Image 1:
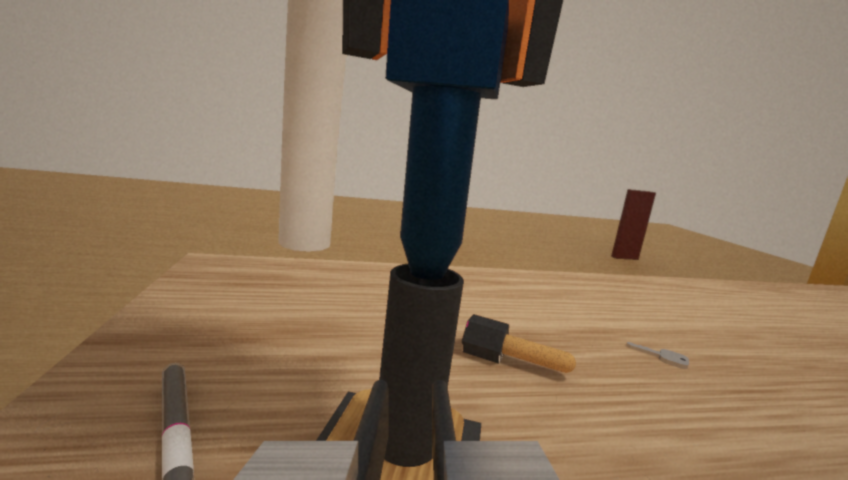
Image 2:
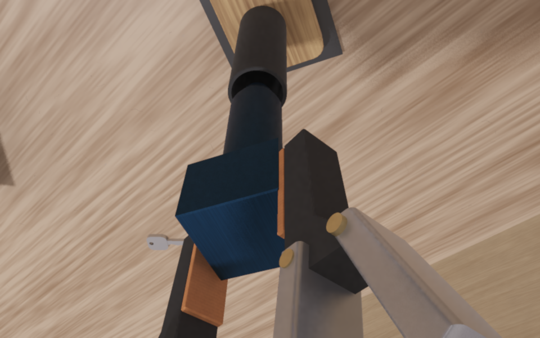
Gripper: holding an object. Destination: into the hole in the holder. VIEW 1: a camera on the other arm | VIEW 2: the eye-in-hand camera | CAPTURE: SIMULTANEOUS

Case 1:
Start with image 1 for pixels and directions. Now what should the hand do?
It's lined up and straight, so guide it straight in.
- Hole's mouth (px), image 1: (427,274)
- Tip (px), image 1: (427,273)
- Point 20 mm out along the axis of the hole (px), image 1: (433,222)
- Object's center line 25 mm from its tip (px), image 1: (434,208)
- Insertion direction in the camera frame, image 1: [-0.12, 0.96, 0.25]
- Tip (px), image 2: (257,94)
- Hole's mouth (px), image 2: (257,93)
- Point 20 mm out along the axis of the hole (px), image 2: (255,117)
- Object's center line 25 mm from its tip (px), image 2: (255,123)
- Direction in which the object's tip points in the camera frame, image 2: [0.01, -0.63, 0.78]
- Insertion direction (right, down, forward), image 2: [0.02, -0.65, 0.76]
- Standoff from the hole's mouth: 0.3 mm
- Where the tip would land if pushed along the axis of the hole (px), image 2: (257,94)
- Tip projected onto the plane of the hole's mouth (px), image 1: (427,274)
